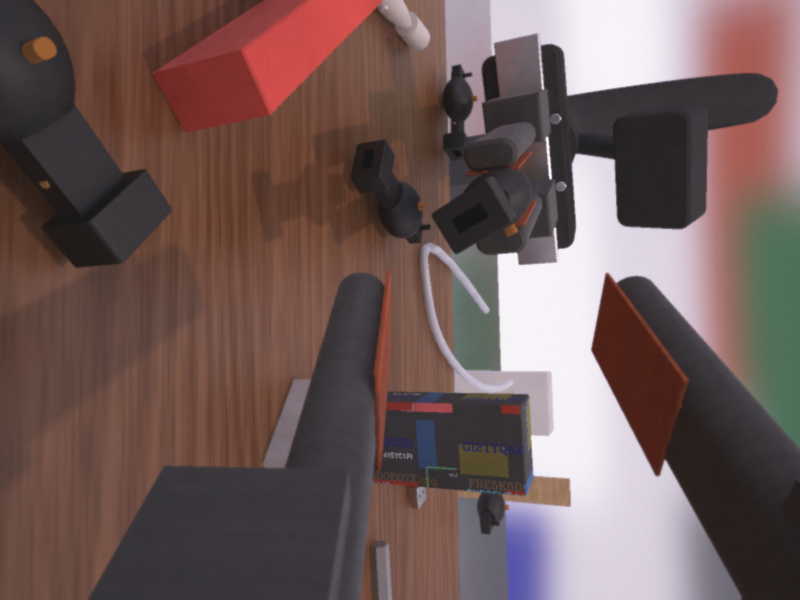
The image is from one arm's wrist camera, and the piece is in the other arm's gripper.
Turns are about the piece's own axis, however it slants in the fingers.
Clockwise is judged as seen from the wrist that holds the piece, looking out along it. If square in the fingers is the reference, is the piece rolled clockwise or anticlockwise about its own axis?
Clockwise
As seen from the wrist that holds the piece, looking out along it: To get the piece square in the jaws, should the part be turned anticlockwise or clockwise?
Anticlockwise
